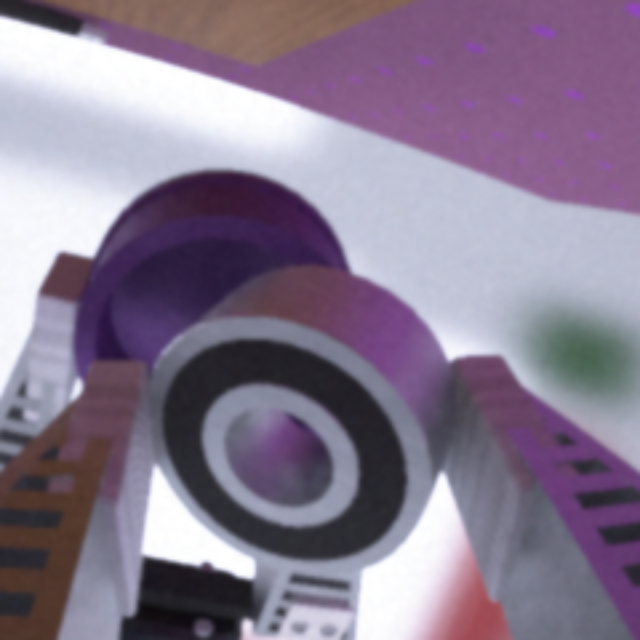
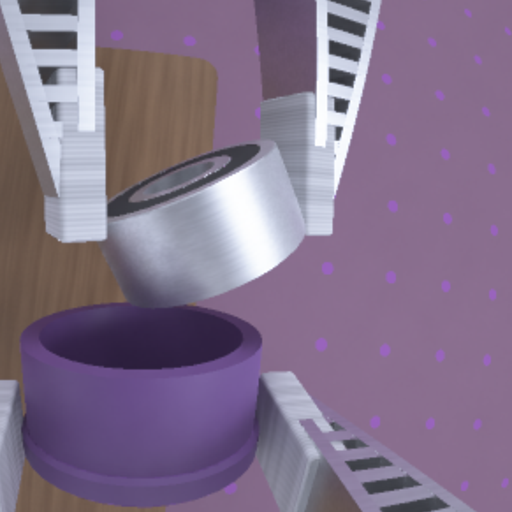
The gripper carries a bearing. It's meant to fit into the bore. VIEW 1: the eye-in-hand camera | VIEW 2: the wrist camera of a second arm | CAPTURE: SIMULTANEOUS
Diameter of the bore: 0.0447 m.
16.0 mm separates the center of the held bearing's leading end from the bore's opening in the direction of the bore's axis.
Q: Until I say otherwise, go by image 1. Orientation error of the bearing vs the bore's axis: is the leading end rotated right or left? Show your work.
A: Leading end at (323, 395)
10 mm back along its center line: (301, 426)
If it were straight, that would be at (330, 430)
The difference has a component of 29.0 px left
At about 6.67 px/mm, that's 29.0 / 6.67 = 4.3 mm
Its back end leans asin(4.3 / 10) = 25° that way, so its leading end points right
So: right
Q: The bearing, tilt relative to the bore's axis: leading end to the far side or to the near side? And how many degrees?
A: 2 deg to the far side
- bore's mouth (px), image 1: (217, 355)
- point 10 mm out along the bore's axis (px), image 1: (216, 384)
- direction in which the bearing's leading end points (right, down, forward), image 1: [0.40, -0.36, 0.84]
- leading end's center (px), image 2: (212, 254)
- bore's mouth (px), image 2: (141, 331)
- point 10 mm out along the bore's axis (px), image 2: (141, 286)
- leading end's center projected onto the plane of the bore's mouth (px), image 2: (209, 322)
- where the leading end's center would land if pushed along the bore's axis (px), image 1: (314, 348)
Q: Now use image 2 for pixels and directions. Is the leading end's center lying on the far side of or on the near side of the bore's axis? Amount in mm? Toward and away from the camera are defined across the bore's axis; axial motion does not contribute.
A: 8.1 mm to the far side
